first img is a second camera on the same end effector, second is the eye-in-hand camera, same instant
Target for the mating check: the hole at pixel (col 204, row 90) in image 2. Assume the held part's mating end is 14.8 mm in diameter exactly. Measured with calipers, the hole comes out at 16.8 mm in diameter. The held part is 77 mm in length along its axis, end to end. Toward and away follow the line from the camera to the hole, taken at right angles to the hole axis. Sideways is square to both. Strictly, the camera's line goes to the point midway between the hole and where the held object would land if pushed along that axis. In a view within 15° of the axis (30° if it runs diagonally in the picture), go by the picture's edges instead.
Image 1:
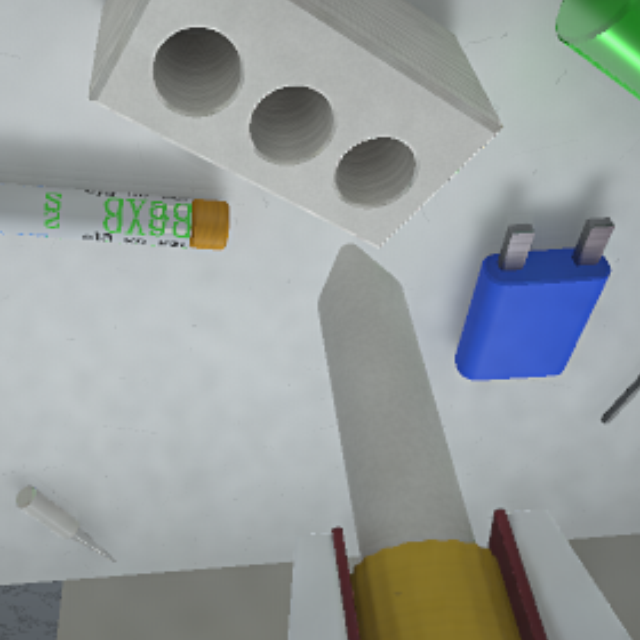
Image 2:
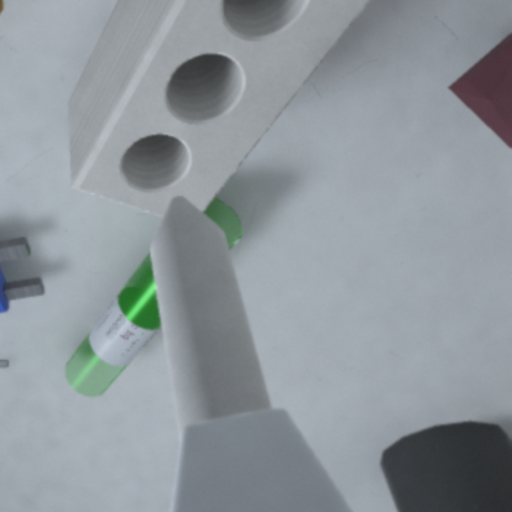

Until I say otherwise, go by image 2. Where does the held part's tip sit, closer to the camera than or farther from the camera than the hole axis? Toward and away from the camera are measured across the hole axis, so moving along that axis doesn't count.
farther
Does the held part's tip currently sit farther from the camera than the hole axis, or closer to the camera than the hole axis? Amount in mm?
6.6 mm farther
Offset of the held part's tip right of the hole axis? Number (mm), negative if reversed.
-11.2
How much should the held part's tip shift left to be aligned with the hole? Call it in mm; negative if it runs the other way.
-11.2
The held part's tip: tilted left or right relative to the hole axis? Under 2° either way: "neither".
neither
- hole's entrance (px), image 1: (291, 126)
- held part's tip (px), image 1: (348, 251)
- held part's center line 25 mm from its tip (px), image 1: (371, 351)
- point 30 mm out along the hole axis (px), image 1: (308, 221)
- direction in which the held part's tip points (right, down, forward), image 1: [0.00, -0.76, 0.65]
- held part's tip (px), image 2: (178, 202)
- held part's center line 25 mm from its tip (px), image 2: (197, 291)
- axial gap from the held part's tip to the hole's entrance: 26.8 mm
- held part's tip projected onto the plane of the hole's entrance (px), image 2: (162, 129)
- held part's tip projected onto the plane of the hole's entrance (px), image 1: (329, 166)
